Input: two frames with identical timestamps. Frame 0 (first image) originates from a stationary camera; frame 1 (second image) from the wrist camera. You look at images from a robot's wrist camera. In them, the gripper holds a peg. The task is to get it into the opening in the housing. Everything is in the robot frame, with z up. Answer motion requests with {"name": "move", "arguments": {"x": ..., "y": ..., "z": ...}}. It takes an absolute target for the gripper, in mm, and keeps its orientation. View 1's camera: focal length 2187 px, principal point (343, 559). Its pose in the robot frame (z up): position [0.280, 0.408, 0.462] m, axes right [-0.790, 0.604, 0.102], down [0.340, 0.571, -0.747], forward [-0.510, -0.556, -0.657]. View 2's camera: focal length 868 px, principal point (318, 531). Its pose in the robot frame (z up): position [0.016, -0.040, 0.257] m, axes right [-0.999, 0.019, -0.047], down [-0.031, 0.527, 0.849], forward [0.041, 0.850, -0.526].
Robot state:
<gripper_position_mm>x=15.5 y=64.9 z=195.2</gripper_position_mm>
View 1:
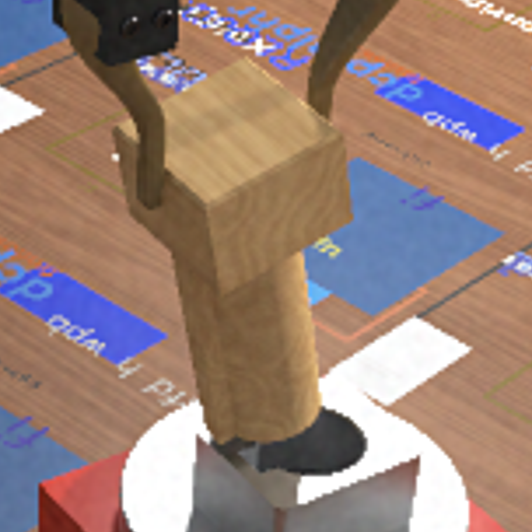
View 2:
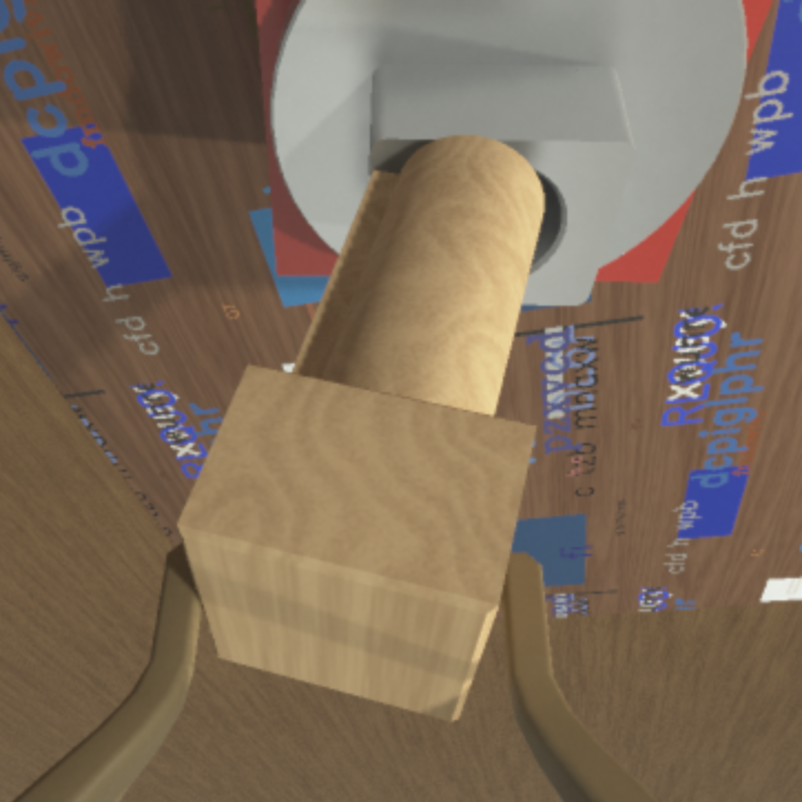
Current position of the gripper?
x=15.5 y=64.9 z=195.2

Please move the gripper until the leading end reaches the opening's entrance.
{"name": "move", "arguments": {"x": 9.9, "y": 75.9, "z": 188.8}}
